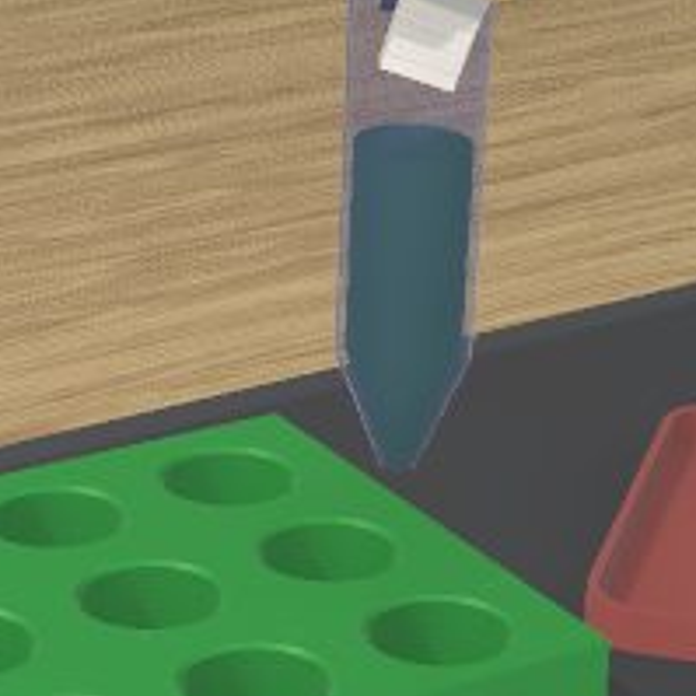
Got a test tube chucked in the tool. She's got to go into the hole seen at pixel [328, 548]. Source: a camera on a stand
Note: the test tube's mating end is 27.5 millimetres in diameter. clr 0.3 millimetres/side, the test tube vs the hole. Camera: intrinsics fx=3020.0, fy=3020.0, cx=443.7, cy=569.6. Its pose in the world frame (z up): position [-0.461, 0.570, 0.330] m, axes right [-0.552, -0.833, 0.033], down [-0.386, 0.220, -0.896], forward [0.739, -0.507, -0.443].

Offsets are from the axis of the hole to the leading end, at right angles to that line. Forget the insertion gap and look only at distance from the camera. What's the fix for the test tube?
Move it toward the camera.

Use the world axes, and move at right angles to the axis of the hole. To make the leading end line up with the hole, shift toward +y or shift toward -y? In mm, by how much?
+y, 15.6 mm
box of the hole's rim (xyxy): [259, 519, 397, 579]

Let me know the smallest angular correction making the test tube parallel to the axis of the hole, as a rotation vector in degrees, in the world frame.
[-1, 1, 0]

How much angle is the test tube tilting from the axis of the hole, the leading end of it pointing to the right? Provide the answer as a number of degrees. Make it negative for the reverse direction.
-1.1
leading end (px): (397, 465)
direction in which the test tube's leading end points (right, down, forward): [-0.05, 0.90, 0.44]

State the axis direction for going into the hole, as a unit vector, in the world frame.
[0.00, 0.00, -1.00]
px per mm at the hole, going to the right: 5.0
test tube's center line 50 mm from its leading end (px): (409, 231)
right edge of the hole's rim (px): (398, 550)

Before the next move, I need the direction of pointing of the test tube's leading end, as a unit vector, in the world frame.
[0.01, 0.02, -1.00]
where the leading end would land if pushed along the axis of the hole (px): (395, 533)
